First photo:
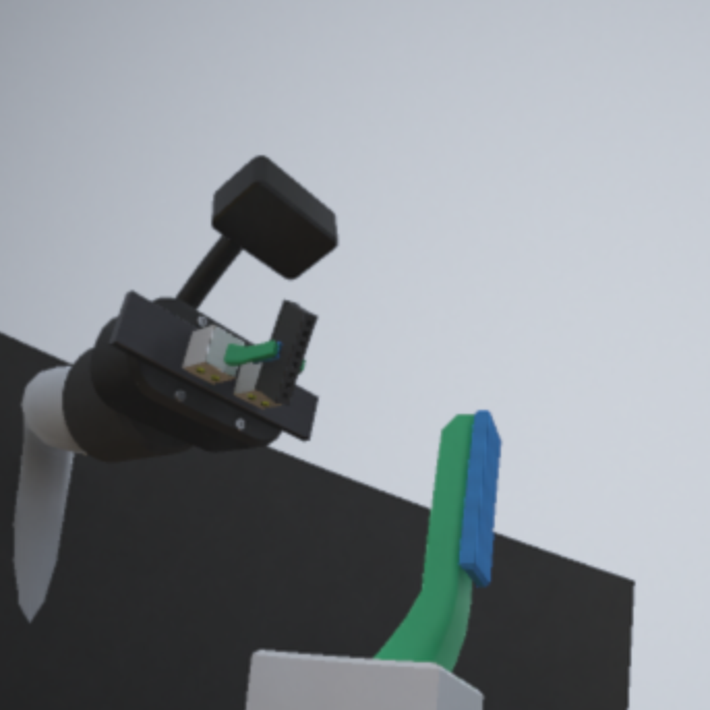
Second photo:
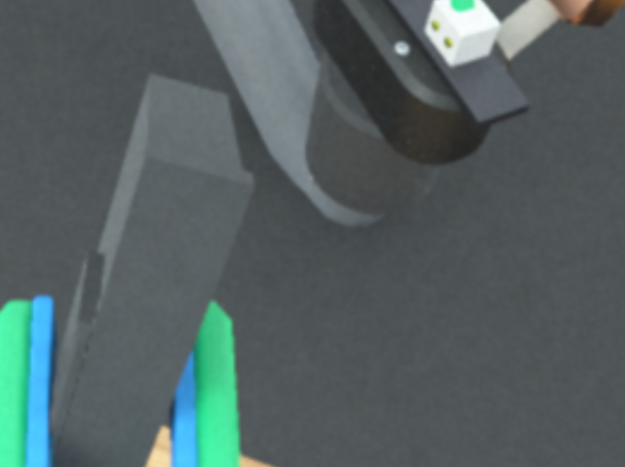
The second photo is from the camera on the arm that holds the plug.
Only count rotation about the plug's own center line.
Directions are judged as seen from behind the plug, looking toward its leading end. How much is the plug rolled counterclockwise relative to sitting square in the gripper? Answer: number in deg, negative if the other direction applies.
-14

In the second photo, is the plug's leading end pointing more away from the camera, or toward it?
away

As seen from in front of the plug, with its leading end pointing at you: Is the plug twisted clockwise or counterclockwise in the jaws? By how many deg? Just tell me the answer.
14° counterclockwise
